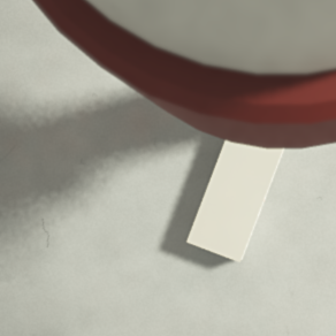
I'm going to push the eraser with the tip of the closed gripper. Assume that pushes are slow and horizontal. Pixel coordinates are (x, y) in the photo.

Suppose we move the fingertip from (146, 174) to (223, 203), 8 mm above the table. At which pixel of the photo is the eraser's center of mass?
(240, 185)

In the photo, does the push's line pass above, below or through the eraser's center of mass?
Below it

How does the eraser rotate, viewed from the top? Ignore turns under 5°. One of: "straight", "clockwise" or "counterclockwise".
counterclockwise
